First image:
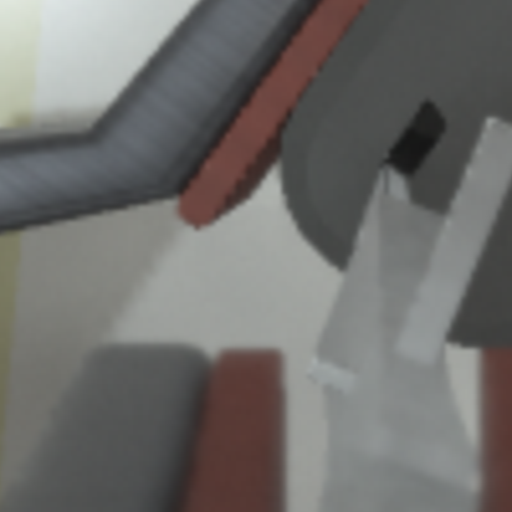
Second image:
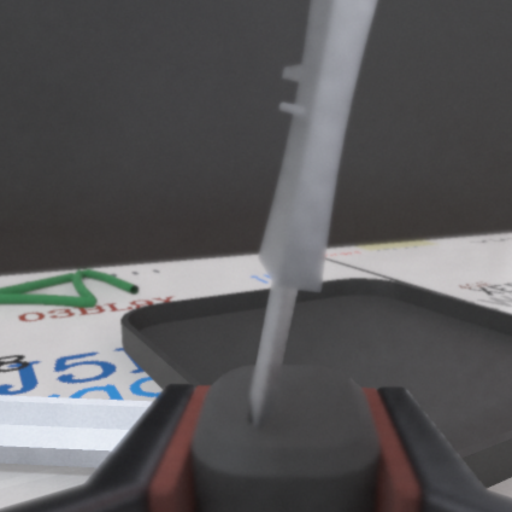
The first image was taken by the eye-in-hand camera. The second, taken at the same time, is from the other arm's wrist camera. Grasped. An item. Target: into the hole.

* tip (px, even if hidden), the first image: (383, 192)
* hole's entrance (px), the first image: (416, 142)
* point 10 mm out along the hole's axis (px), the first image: (390, 173)
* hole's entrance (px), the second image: (258, 412)
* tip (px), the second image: (257, 423)
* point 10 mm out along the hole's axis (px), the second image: (257, 313)
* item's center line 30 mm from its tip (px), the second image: (326, 78)
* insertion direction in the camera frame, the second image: [-0.01, 0.96, 0.28]
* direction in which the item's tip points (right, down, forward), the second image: [-0.19, 0.94, 0.30]
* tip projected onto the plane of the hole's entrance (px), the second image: (257, 427)
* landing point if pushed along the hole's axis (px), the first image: (384, 191)
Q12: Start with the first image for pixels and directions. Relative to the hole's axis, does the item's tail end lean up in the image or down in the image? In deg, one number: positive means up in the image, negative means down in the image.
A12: -7
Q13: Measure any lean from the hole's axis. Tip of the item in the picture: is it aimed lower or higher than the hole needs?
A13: higher
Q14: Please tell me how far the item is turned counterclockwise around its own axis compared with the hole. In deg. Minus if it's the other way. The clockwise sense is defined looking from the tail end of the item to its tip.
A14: 13
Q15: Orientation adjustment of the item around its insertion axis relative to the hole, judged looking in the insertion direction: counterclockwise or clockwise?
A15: clockwise
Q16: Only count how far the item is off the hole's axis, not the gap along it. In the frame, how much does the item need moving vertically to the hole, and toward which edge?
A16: 2.4 mm, toward the top edge
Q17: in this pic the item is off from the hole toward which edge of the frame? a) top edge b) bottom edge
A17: b
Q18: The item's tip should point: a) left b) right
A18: b
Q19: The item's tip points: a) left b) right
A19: a
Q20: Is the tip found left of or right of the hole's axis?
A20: left
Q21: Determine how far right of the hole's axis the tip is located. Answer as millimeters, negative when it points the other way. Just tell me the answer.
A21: -1.6
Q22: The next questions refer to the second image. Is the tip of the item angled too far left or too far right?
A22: Too far left
